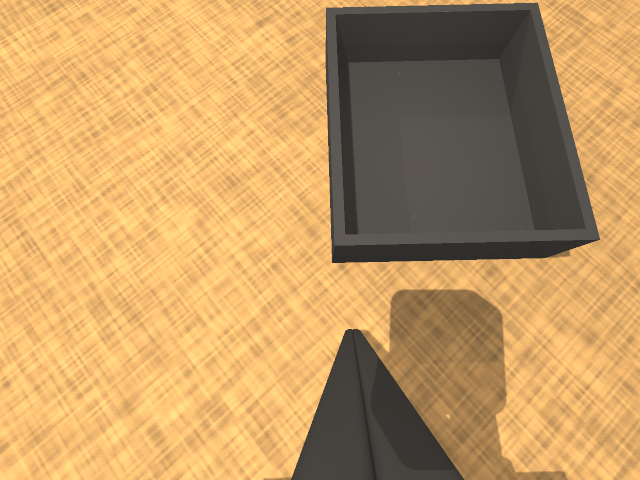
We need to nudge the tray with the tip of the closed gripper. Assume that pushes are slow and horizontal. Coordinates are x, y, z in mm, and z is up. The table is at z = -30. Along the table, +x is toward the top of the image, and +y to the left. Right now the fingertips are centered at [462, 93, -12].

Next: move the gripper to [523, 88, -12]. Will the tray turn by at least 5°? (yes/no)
yes

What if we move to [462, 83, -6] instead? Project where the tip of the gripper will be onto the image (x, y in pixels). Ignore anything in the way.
[384, 332]

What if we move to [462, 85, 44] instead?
[418, 331]
